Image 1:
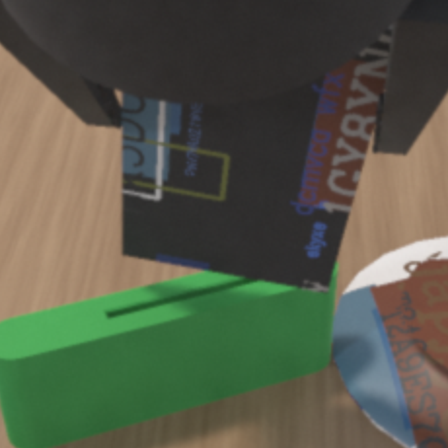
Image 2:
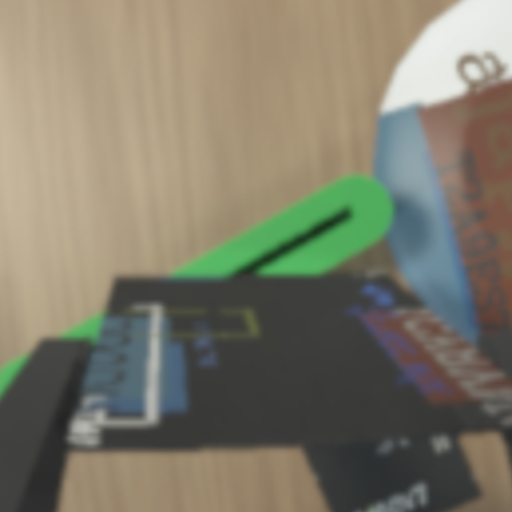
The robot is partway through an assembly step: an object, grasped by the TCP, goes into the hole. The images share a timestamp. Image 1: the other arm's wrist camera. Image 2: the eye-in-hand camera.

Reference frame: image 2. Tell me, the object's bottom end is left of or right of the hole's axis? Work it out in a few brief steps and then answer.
Tip at (251, 276), hole at (233, 278)
Gap along the axis ≈ 5.3 mm
Pushed straight in, it lands at (252, 275)
Its miss has a component of 18.8 px right
Scale that way ≈ 4.91 px/mm
Offset = 18.8 / 4.91 = 3.8 mm
Answer: right

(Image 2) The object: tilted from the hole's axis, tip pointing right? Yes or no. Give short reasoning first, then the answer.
Tip at (251, 276)
50 mm back along its center line: (281, 348)
If it were straight, that would be at (238, 286)
The difference has a component of 42.5 px right
At about 6.98 px/mm, that's 42.5 / 6.98 = 6.1 mm
Its tail end leans asin(6.1 / 50) = 7° that way, so its tip points left
Answer: no

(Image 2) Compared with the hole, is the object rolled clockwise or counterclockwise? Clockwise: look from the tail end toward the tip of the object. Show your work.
Across its tip, its midline runs from (121, 278) to (378, 273)
Matched to the hole, that would run from (139, 339) to (363, 212)
So it's rolled about 29° clockwise
Answer: clockwise

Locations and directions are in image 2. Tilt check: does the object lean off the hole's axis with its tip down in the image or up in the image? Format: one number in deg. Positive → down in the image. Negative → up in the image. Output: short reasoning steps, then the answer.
Tip at (251, 276)
50 mm back along its center line: (281, 348)
If it were straight, that would be at (238, 286)
The difference has a component of 62.8 px down in the image
At about 6.93 px/mm, that's 62.8 / 6.93 = 9.1 mm
Its tail end leans asin(9.1 / 50) = 10° that way, so its tip points up in the image
Answer: -10
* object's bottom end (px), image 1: (225, 273)
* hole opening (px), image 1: (210, 288)
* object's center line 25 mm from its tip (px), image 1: (233, 211)
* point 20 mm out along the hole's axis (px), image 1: (209, 229)
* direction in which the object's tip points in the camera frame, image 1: [-0.14, 0.59, 0.79]
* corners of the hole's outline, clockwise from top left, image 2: (113, 338), (349, 206), (355, 216), (119, 348)
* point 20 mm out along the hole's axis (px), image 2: (227, 281)
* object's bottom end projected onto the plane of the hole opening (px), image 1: (225, 288)

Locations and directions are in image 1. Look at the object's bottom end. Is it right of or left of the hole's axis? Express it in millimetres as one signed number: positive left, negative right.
-3.9

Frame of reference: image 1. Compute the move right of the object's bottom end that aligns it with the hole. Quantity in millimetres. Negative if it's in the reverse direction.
-3.9

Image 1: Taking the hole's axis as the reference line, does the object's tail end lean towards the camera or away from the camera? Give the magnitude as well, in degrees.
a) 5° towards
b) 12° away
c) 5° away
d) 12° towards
d

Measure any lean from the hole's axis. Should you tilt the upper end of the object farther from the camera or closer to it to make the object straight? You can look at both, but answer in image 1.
farther
